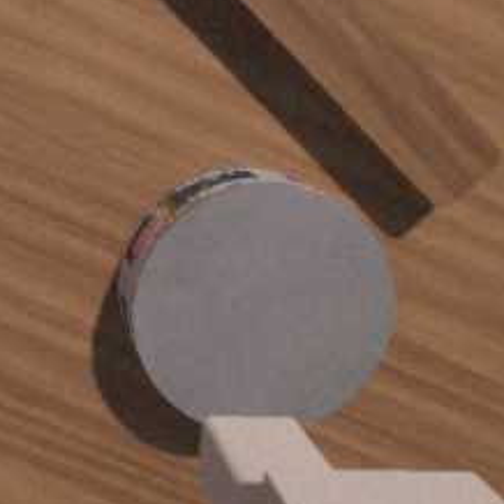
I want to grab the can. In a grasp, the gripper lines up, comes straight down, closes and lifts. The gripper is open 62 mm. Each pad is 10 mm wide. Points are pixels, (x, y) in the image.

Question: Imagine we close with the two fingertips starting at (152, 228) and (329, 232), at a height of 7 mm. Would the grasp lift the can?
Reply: No.
